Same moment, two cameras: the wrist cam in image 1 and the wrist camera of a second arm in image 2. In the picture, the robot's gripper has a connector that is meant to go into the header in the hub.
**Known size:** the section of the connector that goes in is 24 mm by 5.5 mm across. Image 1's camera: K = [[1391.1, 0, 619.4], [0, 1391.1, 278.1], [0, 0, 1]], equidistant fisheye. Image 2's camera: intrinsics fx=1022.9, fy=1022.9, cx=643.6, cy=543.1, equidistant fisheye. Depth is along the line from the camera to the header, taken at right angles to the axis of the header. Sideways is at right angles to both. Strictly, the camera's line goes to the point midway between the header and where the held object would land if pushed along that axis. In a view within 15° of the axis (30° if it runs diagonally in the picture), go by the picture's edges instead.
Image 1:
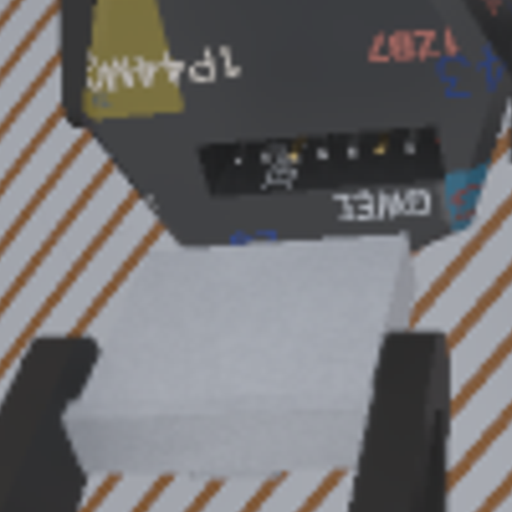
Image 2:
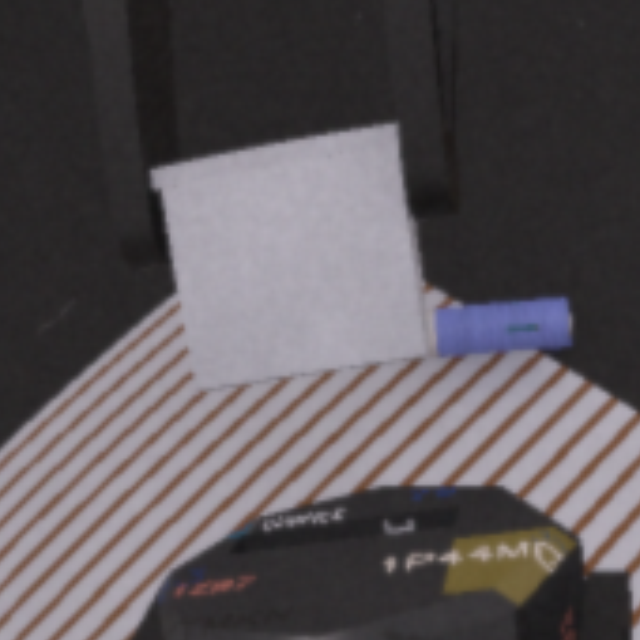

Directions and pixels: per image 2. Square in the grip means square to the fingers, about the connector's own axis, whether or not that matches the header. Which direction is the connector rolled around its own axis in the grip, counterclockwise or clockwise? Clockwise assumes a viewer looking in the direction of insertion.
Counterclockwise
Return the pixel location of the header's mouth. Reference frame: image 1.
[319, 162]
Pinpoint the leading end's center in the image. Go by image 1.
[281, 266]
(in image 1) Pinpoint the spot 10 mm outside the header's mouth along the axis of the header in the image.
[298, 219]
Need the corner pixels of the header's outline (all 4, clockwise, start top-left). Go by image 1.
[195, 145], [436, 125], [446, 180], [210, 197]
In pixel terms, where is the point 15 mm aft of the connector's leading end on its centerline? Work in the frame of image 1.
[243, 375]
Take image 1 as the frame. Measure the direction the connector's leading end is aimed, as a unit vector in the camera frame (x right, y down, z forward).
[0.01, -0.59, 0.81]
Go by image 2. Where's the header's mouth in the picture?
[343, 530]
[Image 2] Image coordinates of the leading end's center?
[314, 370]
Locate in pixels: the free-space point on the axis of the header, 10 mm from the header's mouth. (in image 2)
[326, 439]
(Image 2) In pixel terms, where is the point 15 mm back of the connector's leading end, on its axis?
[291, 224]
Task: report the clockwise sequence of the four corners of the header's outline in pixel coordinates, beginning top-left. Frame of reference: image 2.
[242, 534], [459, 505], [455, 525], [227, 554]
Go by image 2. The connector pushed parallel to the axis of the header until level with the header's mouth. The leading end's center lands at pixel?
[344, 529]
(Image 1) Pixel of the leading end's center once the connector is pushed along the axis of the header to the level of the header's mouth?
[319, 162]
